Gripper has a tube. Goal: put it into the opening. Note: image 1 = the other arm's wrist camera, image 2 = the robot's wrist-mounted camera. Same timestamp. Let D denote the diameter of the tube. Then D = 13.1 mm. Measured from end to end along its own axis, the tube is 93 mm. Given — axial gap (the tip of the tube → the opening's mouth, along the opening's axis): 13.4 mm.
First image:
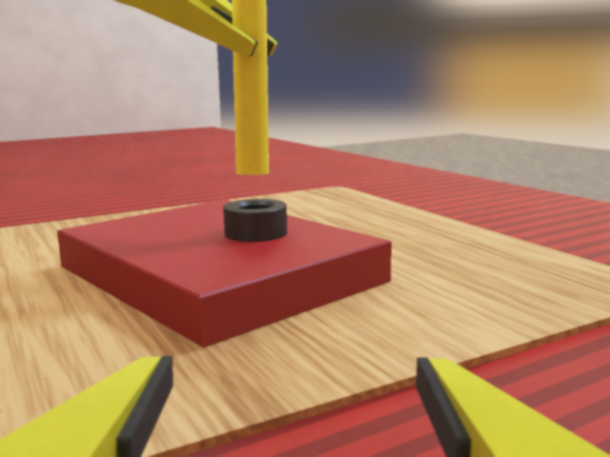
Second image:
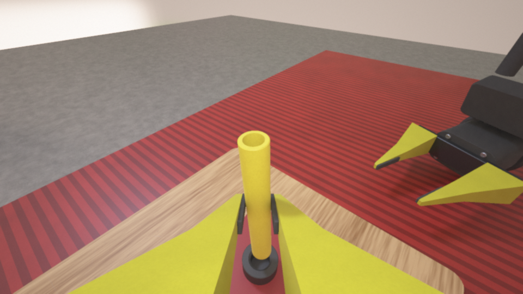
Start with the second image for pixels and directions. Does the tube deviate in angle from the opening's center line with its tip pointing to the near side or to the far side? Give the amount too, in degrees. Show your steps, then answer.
If it were straight, the tube would be seen about 26° from end-on
It's seen about 25° from end-on
Its tail end leans 26 - 25 = 1° to the near side, so its tip points to the far side
Answer: 1° to the far side

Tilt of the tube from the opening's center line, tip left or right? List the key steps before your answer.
Tip at x=261, y=249
50 mm back along its center line: x=258, y=204
If it were straight, that would be at x=263, y=204
The difference has a component of 4.6 px left
At about 1.9 px/mm, that's 4.6 / 1.9 = 2.4 mm
Its tail end leans asin(2.4 / 50) = 3° that way, so its tip points right
Answer: right
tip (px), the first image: x=252, y=172
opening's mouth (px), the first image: x=254, y=204
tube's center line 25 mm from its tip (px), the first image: x=251, y=109
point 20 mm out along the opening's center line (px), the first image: x=253, y=156
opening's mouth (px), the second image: x=260, y=258
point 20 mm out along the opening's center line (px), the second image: x=260, y=244
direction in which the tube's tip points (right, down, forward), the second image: [0.03, 0.77, 0.63]
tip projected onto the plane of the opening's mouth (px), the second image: x=261, y=258
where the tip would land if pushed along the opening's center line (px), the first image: x=253, y=205
